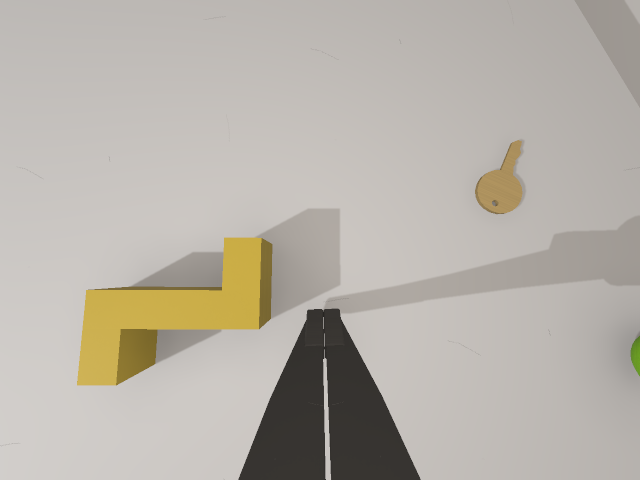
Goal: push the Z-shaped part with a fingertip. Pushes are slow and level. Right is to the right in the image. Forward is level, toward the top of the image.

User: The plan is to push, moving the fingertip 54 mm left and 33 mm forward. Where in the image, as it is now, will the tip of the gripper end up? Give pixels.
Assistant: (232, 258)

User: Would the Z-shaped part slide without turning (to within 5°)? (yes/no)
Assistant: no

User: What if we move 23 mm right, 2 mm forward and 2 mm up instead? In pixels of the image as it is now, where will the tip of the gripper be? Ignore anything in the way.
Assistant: (362, 312)

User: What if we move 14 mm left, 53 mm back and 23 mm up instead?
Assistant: (294, 436)

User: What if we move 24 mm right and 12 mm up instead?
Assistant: (369, 318)
